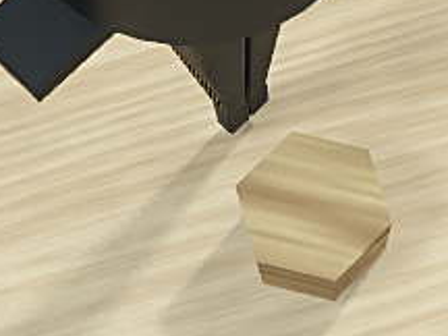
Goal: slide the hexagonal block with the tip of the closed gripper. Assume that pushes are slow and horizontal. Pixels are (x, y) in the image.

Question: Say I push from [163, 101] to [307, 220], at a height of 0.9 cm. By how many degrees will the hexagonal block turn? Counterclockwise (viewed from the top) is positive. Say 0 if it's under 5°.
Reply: 0
